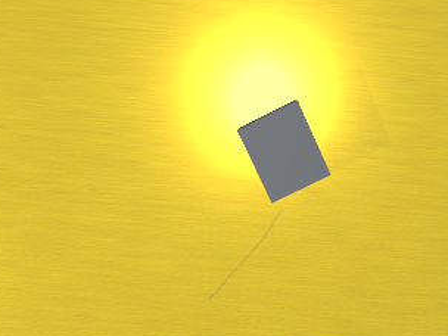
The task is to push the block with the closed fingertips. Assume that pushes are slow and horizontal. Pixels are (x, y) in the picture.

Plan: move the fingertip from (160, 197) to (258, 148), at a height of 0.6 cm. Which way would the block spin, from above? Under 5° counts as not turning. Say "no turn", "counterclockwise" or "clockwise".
clockwise
